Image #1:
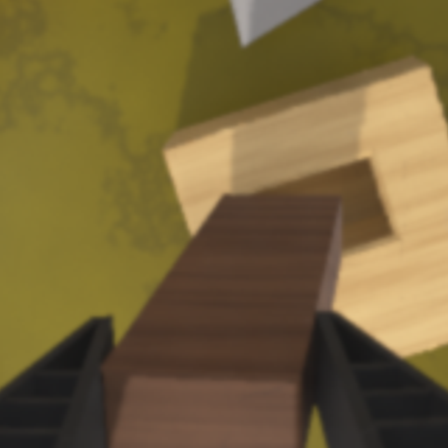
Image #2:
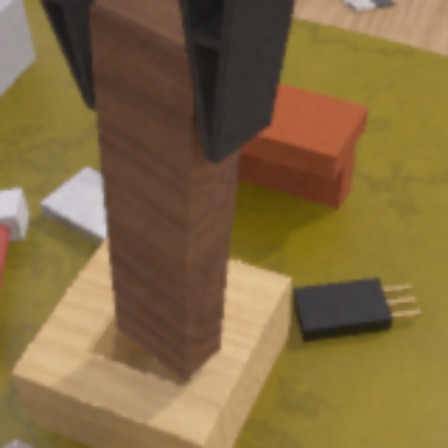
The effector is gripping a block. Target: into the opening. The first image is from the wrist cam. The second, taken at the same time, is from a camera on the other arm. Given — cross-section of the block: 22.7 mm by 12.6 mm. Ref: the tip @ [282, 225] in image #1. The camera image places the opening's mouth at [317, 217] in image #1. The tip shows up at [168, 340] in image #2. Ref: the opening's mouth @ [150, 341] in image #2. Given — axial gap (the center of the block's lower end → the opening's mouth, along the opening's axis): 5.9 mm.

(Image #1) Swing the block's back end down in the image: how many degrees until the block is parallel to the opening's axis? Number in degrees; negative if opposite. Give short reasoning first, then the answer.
Tip at [282, 225]
50 mm back along its center line: [247, 311]
If it were straight, that would be at [282, 301]
The difference has a component of 11.0 px down in the image
At about 6.51 px/mm, that's 11.0 / 6.51 = 1.7 mm
Its back end leans asin(1.7 / 50) = 2° that way, so its tip points up in the image
Answer: -2
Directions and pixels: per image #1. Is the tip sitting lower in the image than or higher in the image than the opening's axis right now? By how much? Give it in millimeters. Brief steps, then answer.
Tip at [282, 225], opening at [317, 217]
Gap along the axis ≈ 5.9 mm
Pushed straight in, it lands at [282, 219]
Its miss has a component of 2.1 px down in the image
Scale that way ≈ 4.97 px/mm
Offset = 2.1 / 4.97 = 0.4 mm
Answer: 0.4 mm lower
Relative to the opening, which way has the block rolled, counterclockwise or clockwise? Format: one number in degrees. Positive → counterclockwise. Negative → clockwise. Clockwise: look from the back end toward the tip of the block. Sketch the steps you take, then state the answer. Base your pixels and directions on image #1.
Across its tip, its midline runs from [227, 224] to [339, 226]
Matched to the opening, that would run from [229, 240] to [336, 210]
So it's rolled about 17° clockwise
Answer: -17
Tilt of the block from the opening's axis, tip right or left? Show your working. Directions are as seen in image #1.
Tip at [282, 225]
50 mm back along its center line: [247, 311]
If it were straight, that would be at [282, 301]
The difference has a component of 35.4 px left
At about 6.83 px/mm, that's 35.4 / 6.83 = 5.2 mm
Its back end leans asin(5.2 / 50) = 6° that way, so its tip points right
Answer: right
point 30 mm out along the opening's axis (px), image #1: [323, 255]
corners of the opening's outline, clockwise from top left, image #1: [239, 198], [370, 157], [394, 236], [265, 276]
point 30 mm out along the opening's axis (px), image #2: [133, 260]
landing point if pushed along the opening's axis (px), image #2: [170, 354]
